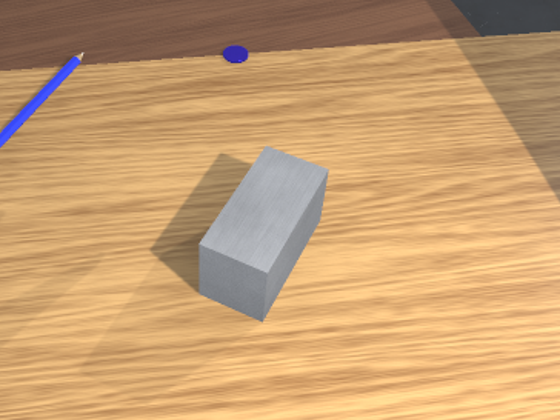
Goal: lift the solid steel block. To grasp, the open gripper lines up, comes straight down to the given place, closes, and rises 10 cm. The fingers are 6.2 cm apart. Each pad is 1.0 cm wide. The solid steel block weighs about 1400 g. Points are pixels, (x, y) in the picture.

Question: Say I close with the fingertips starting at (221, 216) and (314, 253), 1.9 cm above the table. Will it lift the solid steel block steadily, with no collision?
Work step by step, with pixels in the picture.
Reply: Way in: clear.
The fingers overlap it by 2.9 cm from their tips.
Width at the pads: 4.2 cm
Once gripped, the pads press on it head-on.
Weight: about 1400 g
Center of mass: (264, 231), 0.2 cm horizontally from the middle of where it's gripped
The pads can hold that.
Answer: Yes.
